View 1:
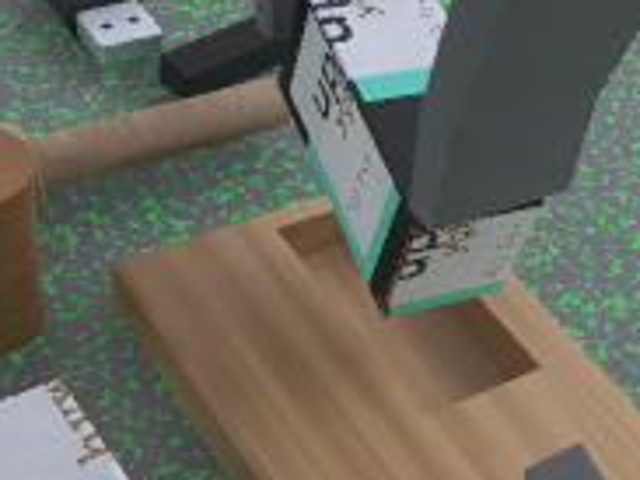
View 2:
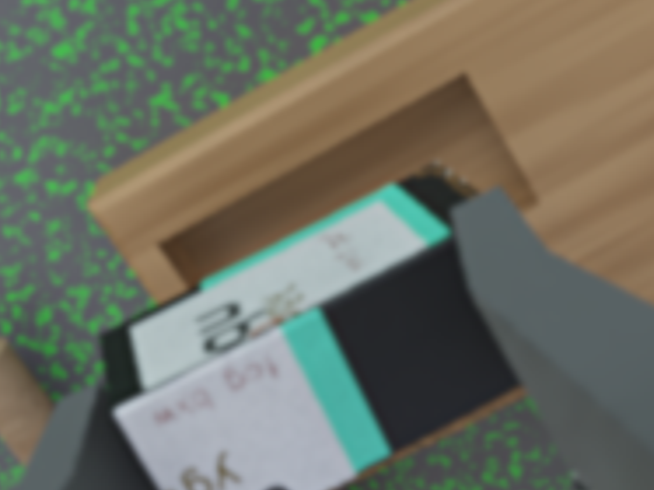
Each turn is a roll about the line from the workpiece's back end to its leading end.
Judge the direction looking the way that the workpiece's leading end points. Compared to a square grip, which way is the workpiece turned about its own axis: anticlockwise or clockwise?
Clockwise
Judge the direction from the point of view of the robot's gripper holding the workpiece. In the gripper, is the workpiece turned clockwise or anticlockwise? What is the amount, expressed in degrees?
Clockwise, 5 degrees
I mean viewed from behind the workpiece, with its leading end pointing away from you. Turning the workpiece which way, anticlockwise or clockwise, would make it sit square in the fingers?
Anticlockwise
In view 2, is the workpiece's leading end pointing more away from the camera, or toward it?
Away
